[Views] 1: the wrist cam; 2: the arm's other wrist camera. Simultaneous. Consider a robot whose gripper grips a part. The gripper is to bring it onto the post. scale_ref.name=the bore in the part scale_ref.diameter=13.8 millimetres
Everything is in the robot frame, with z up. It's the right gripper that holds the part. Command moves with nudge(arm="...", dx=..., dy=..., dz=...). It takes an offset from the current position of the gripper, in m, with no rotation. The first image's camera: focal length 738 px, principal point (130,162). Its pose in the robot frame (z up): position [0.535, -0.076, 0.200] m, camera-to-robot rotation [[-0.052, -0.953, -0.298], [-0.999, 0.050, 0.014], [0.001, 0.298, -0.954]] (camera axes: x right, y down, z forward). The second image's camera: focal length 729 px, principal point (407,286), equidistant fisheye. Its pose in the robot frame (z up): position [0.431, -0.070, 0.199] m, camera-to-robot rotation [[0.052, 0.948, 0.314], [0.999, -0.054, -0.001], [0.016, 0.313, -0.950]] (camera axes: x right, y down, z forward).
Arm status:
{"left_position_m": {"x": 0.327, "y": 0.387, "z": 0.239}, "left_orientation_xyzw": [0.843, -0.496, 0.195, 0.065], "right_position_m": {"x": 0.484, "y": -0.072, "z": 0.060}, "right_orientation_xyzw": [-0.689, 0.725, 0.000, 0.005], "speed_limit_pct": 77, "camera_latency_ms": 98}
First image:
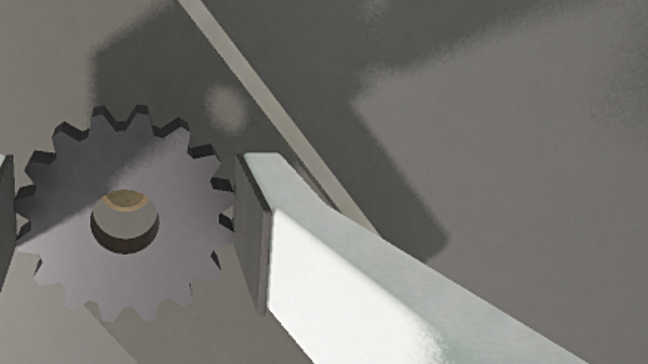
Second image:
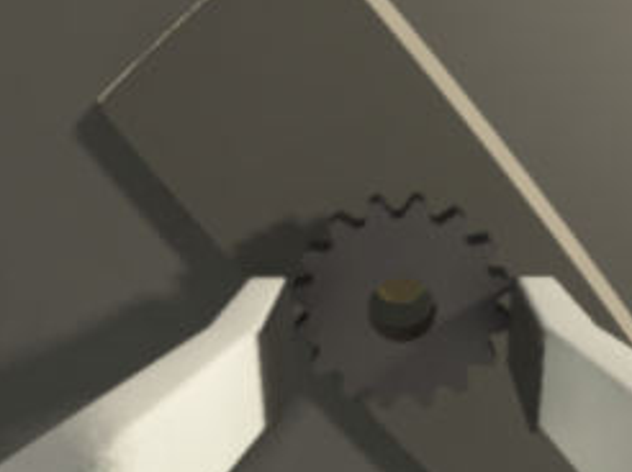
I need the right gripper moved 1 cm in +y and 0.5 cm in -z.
nudge(arm="right", dx=0.000, dy=0.010, dz=-0.005)
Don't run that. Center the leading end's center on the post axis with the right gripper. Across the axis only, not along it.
nudge(arm="right", dx=0.000, dy=0.000, dz=0.000)
